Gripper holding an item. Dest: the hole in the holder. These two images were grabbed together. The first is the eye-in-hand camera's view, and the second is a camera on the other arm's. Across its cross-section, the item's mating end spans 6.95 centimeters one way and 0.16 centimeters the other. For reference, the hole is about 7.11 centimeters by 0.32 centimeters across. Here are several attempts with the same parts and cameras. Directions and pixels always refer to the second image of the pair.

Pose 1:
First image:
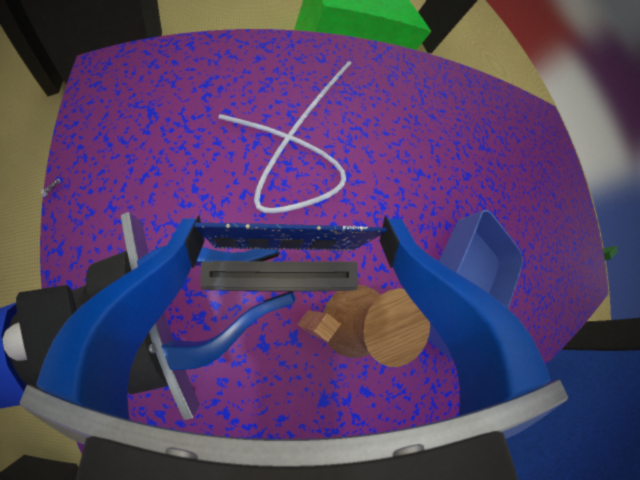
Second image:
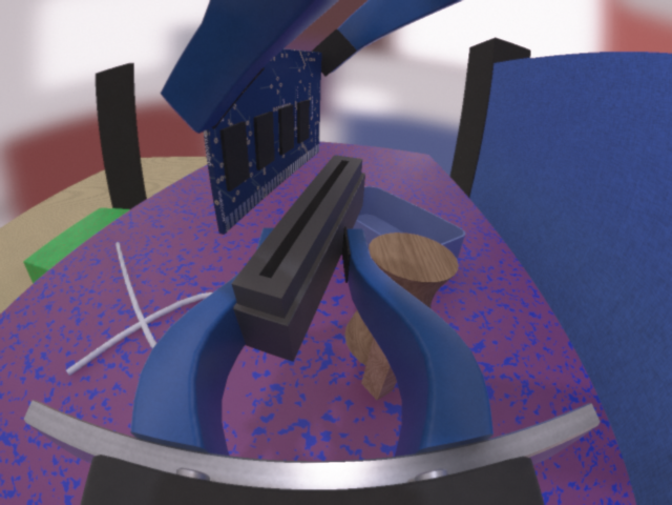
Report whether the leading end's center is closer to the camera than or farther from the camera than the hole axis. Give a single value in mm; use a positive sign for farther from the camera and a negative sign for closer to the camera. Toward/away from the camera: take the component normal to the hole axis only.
+8.0

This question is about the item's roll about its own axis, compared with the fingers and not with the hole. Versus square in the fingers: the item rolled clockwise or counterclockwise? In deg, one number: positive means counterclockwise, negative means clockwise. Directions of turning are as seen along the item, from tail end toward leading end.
0
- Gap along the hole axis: 3.6 mm

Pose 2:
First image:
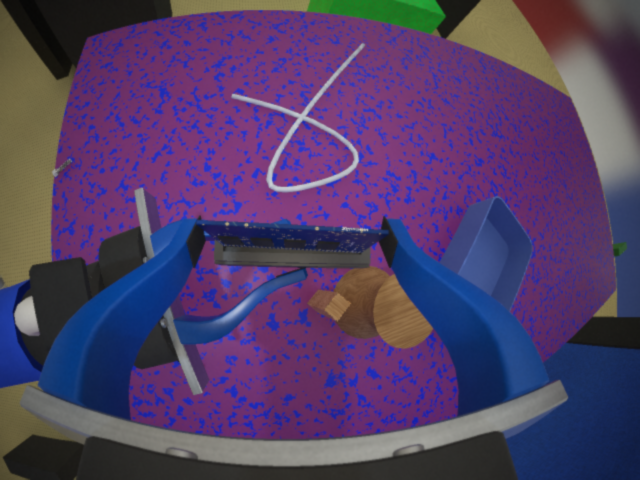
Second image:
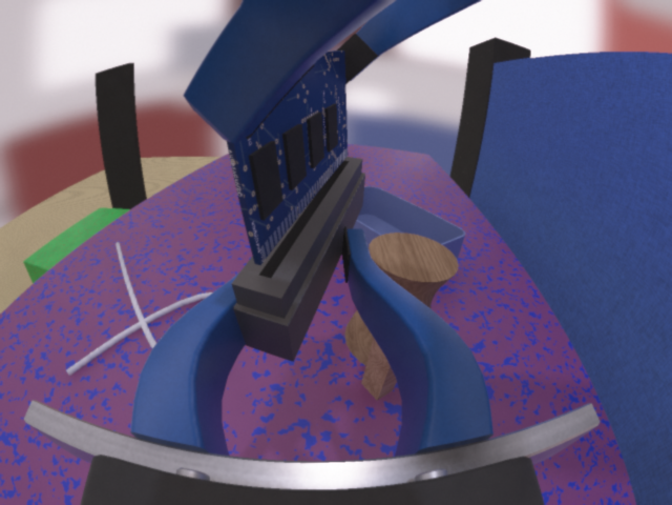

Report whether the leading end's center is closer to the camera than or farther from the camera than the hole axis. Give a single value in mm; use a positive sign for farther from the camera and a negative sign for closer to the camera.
+0.1

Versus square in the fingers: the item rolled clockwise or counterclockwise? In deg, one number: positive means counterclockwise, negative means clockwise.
-3
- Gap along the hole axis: 2.4 mm

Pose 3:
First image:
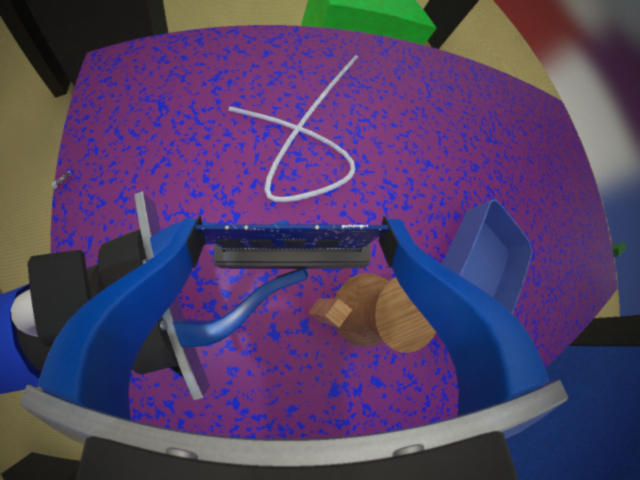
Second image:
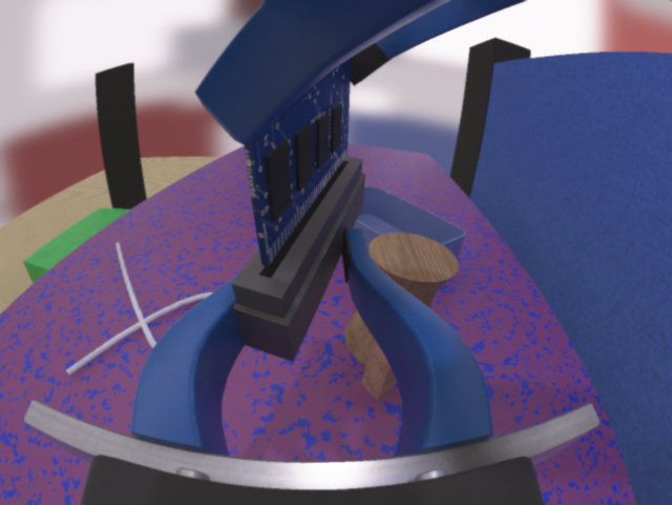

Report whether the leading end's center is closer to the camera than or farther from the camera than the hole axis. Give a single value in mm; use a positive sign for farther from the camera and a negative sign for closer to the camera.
0.0

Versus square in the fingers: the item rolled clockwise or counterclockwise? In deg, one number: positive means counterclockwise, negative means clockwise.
0
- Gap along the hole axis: 2.3 mm

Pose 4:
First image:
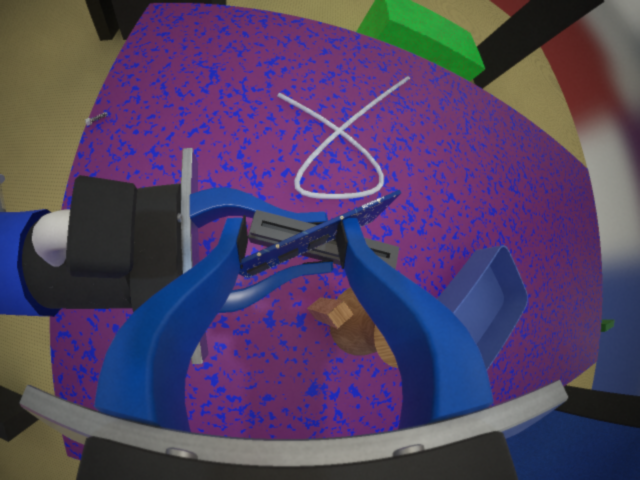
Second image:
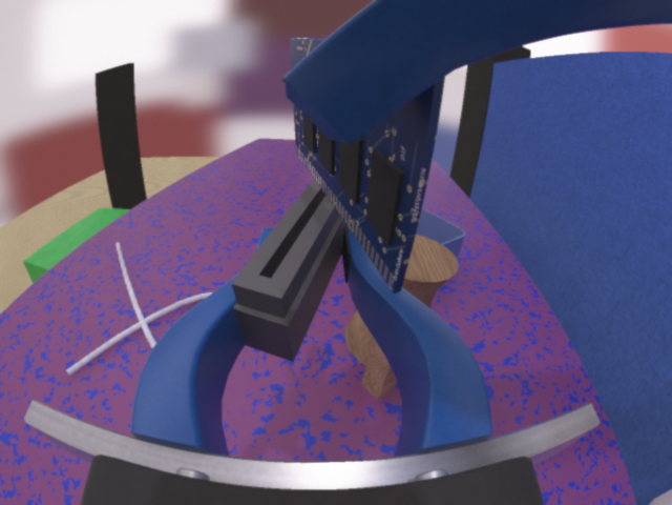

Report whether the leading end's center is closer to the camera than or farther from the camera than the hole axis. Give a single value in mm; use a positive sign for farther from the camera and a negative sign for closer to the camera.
-9.7

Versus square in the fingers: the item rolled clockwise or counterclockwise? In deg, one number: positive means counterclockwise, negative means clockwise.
+24
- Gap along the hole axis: 5.5 mm

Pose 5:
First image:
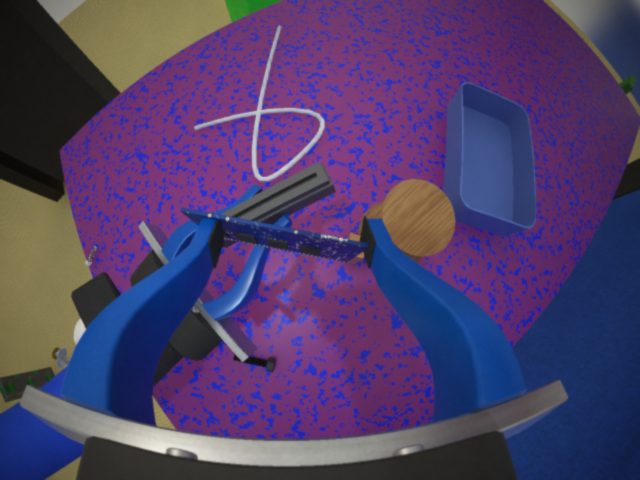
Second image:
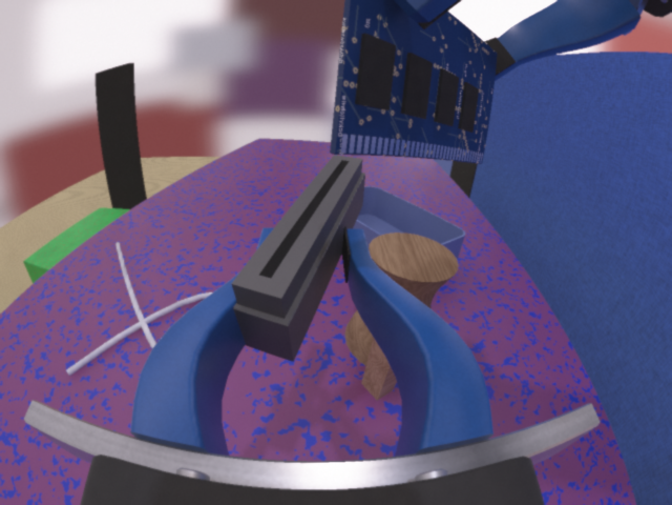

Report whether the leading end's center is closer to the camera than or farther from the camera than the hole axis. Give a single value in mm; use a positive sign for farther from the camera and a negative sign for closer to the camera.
-2.4

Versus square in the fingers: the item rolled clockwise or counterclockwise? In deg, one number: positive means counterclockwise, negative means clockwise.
-11
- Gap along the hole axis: 18.9 mm

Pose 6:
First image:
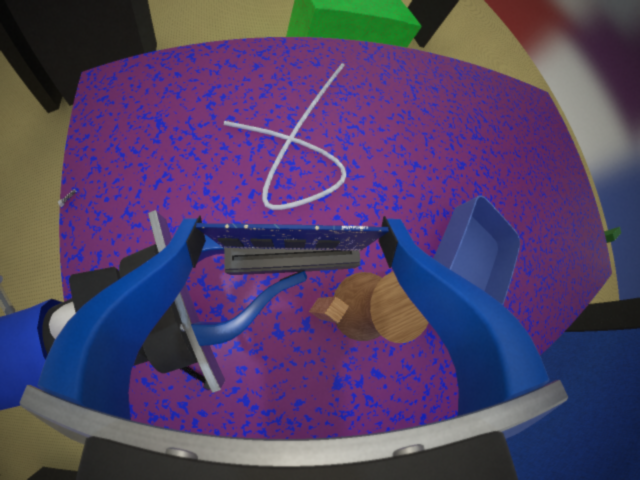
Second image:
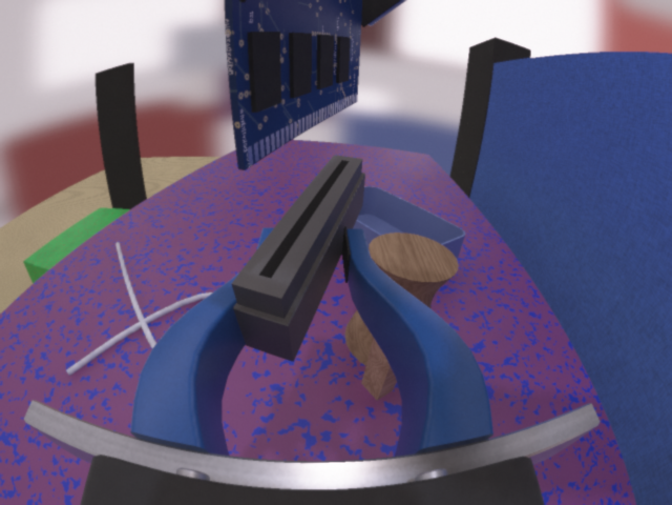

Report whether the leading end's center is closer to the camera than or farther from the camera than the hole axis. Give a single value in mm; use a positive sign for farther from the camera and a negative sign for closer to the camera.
-0.1

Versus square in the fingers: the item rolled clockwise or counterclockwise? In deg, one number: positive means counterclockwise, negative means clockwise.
-1
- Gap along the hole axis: 25.1 mm
